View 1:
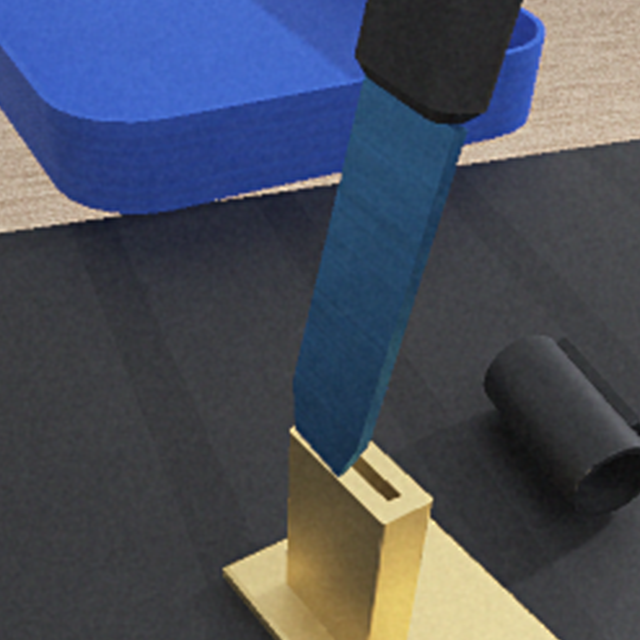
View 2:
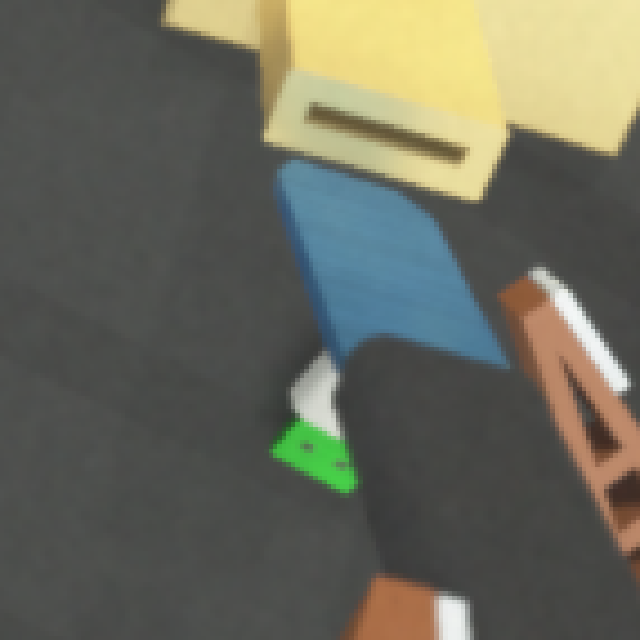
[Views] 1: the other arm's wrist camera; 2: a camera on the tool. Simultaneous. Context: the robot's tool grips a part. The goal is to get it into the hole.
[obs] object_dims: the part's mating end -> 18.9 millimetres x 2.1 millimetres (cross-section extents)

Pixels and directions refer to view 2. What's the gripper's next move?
Swing the part's rear end 6.5 degrees left and 8.9 degrees away from the camera, pivoting on its tip. Twist it 2.2 degrees counterclockwise, as seen from its rear end. Move the part 5.7 mm right and 3.7 mm toward the camera. Then guide it straight in.
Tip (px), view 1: (318, 452)
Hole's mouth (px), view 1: (358, 463)
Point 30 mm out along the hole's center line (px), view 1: (374, 307)
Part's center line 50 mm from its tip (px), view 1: (402, 146)
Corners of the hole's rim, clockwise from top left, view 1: (317, 434), (331, 428), (402, 495), (388, 502)
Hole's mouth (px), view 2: (386, 135)
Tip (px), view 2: (342, 179)
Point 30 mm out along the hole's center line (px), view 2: (407, 274)
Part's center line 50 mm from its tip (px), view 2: (421, 363)
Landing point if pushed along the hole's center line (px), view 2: (341, 168)
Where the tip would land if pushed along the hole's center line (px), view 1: (317, 464)
